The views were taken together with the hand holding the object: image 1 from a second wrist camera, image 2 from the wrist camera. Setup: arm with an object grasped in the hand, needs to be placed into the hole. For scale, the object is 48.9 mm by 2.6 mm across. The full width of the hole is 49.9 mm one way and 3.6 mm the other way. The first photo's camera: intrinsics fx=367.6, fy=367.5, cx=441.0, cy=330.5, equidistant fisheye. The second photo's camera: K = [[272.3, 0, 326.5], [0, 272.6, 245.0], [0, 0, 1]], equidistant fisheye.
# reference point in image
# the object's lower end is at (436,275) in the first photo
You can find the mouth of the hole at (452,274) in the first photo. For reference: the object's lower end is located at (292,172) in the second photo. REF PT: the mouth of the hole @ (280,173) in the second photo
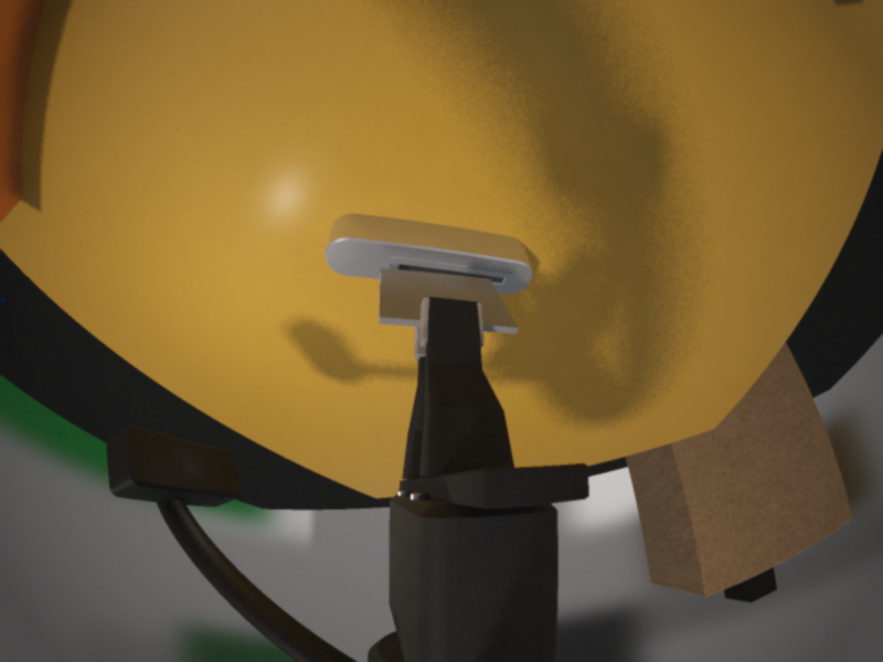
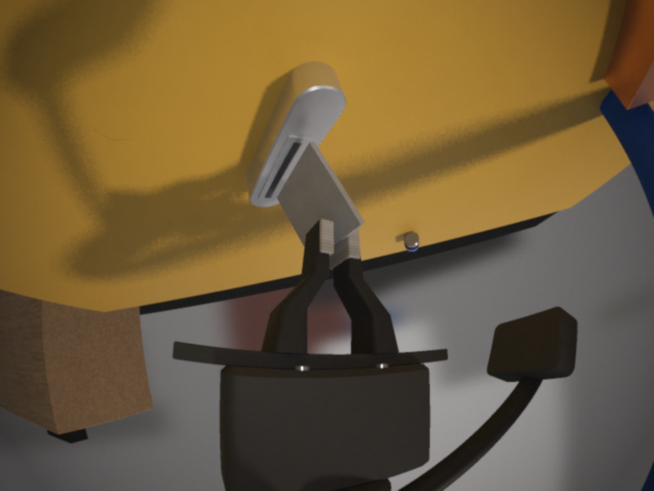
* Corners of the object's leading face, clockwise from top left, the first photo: (380,267), (489,278), (488,284), (379,273)
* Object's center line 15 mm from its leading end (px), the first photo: (440,290)
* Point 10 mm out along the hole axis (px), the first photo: (454,290)
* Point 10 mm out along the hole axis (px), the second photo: (283,189)
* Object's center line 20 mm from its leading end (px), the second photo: (311,205)
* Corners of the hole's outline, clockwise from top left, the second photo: (294,142), (301,143), (270,197), (264,197)
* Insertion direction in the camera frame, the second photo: [-0.21, -0.93, 0.30]
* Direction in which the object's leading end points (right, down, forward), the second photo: [-0.50, -0.86, 0.11]
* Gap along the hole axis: 5 mm
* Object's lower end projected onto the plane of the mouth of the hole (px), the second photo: (291,164)
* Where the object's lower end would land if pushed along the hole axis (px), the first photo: (435,267)
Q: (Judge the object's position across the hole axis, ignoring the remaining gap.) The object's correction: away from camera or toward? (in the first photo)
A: Away from the camera.
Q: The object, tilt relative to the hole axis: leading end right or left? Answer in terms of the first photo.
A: Left
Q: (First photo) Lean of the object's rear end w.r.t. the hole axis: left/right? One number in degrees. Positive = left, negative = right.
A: -6
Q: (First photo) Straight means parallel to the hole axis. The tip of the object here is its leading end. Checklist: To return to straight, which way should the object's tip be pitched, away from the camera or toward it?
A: The tip should be pitched 20° toward the camera.
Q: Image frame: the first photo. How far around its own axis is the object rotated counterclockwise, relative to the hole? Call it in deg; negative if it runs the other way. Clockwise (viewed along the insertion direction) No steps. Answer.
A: 1
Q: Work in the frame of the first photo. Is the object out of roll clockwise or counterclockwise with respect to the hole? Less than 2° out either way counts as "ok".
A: ok
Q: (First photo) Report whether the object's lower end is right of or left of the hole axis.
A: Left
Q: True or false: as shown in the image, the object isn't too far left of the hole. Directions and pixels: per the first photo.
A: False
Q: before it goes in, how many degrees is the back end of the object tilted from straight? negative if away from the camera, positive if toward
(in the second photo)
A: -9°
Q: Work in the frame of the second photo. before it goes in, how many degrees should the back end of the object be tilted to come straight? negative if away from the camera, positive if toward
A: +9°
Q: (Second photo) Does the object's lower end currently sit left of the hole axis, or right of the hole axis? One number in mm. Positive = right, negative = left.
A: 6
